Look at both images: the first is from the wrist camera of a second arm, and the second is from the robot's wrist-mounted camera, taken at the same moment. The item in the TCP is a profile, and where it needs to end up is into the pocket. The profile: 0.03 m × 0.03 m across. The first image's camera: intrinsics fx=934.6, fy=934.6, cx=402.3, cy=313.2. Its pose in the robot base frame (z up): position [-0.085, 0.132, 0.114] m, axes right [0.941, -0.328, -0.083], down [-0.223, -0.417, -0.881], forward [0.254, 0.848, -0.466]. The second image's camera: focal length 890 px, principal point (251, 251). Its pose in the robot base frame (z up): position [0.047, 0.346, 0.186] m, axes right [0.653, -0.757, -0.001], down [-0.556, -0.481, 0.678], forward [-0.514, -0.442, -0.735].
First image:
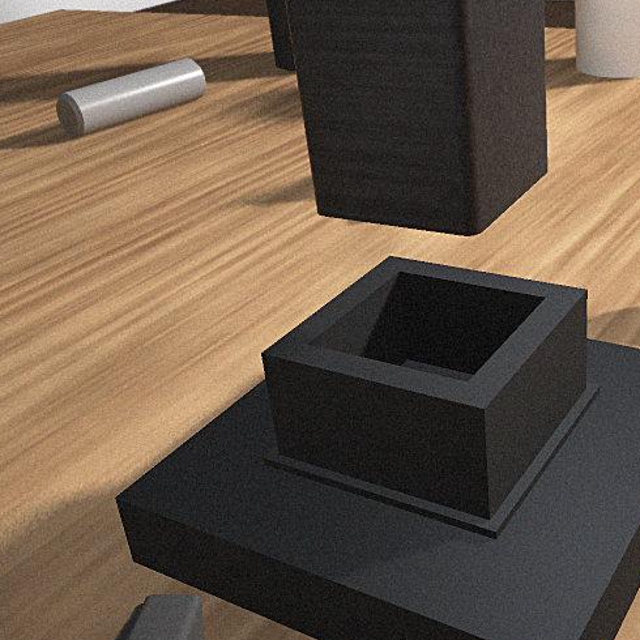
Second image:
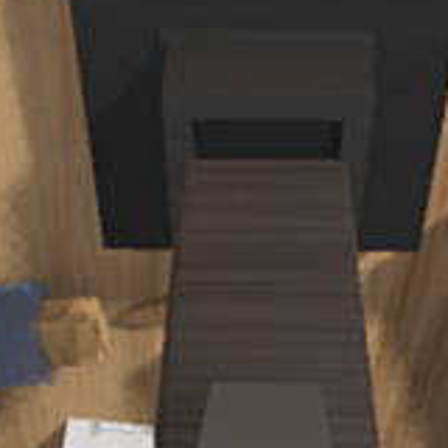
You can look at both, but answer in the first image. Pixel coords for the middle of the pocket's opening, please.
(429, 320)
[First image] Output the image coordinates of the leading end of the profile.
(435, 191)
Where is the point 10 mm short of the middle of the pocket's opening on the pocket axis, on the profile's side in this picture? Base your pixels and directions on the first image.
(425, 268)
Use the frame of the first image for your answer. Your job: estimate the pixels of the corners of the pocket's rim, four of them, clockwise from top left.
(307, 344), (399, 271), (545, 297), (467, 382)
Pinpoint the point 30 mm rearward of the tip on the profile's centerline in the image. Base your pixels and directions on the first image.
(419, 8)
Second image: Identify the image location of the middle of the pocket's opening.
(266, 179)
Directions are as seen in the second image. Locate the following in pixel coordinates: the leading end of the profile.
(263, 222)
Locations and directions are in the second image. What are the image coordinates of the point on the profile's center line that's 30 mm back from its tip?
(264, 344)
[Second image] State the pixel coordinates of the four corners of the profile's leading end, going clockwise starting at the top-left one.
(179, 159), (348, 159), (337, 278), (188, 277)
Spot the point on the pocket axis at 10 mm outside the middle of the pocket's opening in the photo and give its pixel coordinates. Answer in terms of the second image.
(266, 209)
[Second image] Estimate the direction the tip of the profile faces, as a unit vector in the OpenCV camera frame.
[0.01, -0.69, 0.72]
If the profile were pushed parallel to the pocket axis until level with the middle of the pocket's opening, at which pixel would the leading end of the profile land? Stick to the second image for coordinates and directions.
(262, 154)
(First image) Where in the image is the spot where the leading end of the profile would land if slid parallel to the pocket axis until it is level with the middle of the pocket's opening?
(442, 303)
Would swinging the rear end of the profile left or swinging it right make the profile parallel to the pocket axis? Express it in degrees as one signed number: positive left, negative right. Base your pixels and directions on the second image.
0
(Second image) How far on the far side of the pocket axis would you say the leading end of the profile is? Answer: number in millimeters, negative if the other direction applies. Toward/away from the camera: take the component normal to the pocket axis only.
-6.4
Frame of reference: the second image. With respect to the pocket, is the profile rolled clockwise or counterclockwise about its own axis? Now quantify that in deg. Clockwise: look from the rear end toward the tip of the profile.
counterclockwise, 1°
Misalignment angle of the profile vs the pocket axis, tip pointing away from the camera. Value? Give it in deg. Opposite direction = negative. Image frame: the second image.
-1
